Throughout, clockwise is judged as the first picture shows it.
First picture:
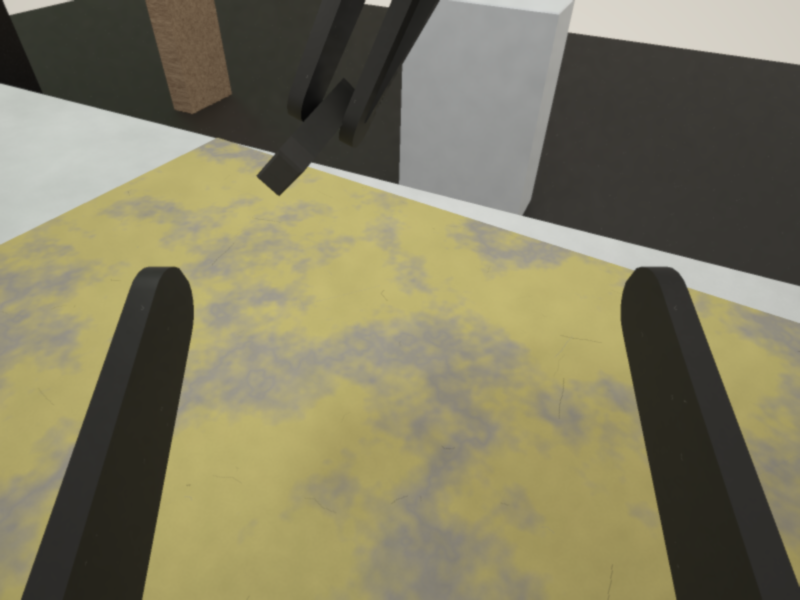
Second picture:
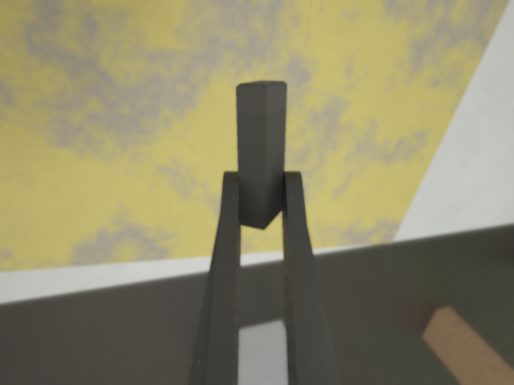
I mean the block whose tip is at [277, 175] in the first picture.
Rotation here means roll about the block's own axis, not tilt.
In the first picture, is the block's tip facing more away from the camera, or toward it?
toward
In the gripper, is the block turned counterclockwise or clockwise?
clockwise
